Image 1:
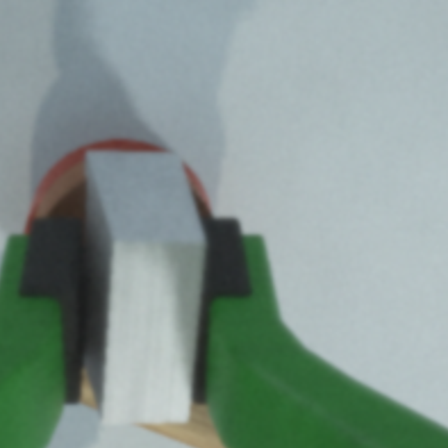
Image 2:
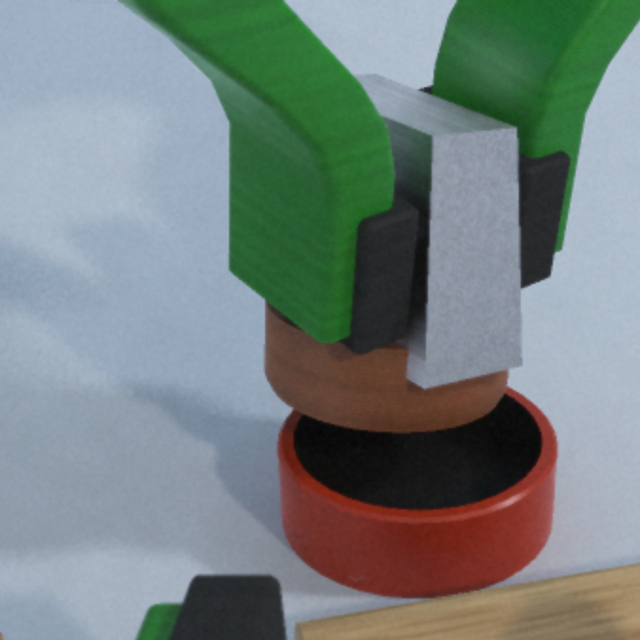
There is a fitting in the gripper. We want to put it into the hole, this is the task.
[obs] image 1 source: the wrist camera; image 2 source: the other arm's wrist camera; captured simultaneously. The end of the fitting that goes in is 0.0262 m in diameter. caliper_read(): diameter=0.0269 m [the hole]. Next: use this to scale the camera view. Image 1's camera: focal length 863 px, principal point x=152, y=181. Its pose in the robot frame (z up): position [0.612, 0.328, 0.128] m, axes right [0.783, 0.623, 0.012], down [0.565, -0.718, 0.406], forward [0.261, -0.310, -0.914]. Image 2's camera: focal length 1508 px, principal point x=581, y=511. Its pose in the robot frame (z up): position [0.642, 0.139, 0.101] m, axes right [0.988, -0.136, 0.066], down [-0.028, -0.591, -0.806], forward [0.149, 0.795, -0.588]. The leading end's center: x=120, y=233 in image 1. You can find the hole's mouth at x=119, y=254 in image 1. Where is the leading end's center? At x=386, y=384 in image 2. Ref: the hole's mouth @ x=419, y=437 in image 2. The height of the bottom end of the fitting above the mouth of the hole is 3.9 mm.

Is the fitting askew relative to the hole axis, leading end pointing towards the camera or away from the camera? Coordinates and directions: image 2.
Towards

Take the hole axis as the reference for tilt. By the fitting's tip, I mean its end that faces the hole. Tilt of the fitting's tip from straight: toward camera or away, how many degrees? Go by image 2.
Toward, 9°

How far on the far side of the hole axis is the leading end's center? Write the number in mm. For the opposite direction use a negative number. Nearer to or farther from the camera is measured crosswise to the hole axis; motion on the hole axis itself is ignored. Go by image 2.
+4.5

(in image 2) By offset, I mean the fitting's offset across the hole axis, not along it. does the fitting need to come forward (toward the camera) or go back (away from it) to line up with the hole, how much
forward, 4.5 mm

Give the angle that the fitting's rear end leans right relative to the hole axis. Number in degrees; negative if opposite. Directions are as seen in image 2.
+3

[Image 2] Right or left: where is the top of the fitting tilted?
right

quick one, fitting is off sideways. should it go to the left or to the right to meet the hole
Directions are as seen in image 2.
to the right

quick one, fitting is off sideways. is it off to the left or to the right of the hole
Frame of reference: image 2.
to the left

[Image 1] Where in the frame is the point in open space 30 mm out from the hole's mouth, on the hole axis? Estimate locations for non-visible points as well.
x=114, y=371

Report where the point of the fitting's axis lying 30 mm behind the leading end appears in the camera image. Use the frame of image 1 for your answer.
x=152, y=333

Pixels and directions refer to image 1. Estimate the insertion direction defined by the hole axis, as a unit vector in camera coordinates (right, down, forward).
[-0.01, -0.41, 0.91]

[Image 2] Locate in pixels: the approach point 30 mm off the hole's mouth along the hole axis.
x=419, y=177

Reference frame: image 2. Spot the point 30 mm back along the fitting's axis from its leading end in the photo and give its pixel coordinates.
x=401, y=107

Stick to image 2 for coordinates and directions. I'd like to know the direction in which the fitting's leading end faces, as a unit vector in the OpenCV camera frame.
[-0.11, 0.88, 0.46]

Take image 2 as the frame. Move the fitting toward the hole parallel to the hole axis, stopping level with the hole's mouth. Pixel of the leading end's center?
x=387, y=414

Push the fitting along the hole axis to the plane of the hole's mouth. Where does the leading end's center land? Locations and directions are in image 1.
x=121, y=221
